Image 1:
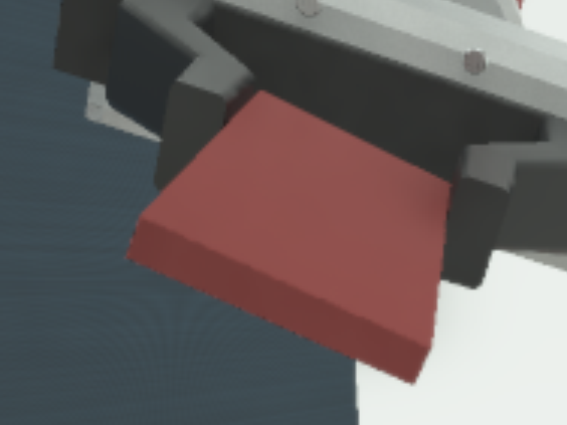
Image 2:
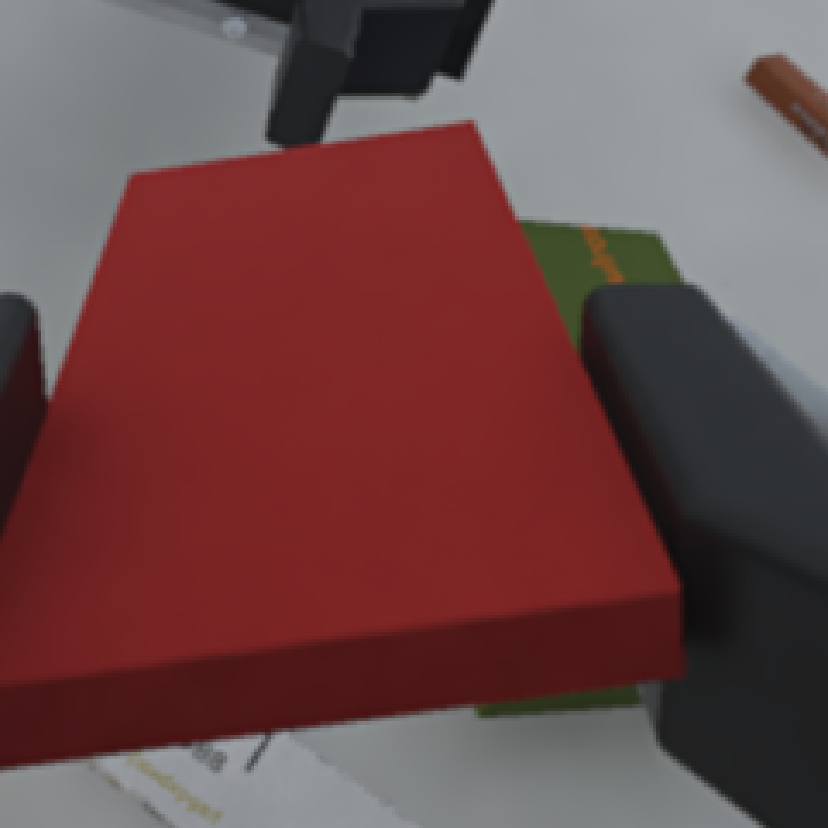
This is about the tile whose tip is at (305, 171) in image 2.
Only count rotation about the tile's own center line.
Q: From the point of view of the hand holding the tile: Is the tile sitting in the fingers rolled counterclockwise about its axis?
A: Yes
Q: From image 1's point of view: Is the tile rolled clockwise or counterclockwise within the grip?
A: Clockwise
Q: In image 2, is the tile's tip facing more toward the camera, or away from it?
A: Away
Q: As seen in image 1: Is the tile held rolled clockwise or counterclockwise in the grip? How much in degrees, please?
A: Clockwise, 8.4°
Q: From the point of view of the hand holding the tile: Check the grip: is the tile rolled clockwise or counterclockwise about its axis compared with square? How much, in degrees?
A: Counterclockwise, 8.4°
